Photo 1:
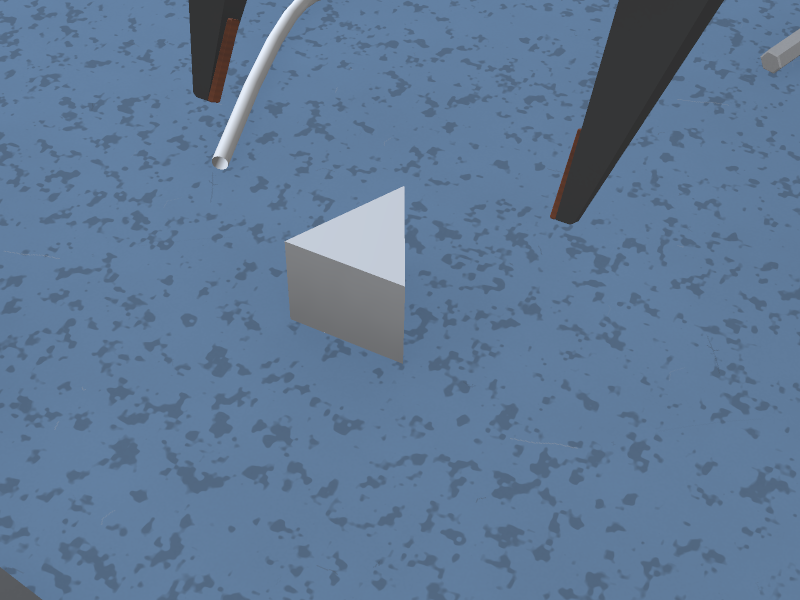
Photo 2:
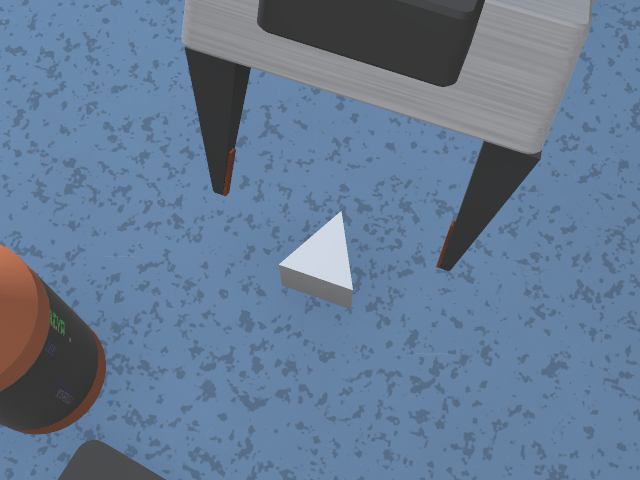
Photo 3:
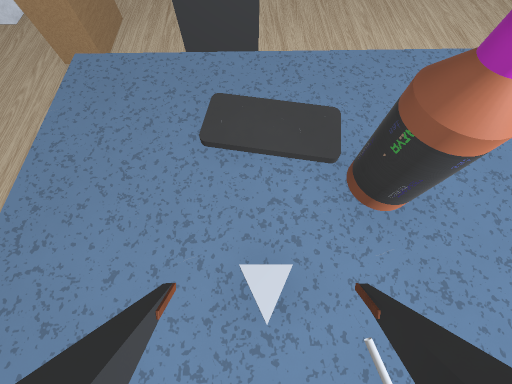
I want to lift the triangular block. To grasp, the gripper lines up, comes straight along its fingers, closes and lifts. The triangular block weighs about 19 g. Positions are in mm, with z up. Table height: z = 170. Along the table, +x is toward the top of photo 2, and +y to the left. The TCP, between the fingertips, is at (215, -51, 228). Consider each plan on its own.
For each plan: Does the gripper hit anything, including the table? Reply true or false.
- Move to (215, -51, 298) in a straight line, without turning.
false
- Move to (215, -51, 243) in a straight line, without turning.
false
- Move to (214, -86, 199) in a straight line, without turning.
false
